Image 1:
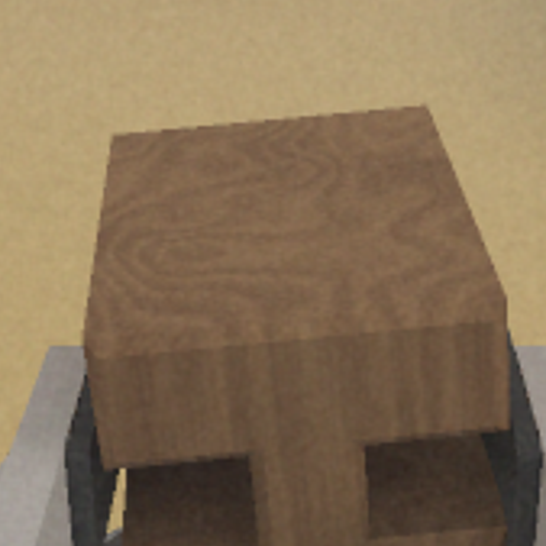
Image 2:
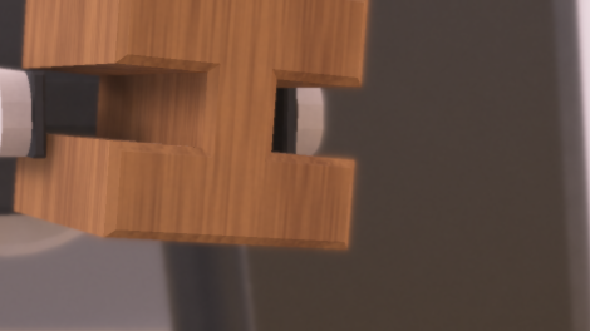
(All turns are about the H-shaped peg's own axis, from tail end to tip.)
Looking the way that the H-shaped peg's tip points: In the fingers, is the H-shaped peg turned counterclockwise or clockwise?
counterclockwise
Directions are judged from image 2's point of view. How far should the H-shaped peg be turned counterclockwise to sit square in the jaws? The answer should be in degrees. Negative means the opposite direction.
4
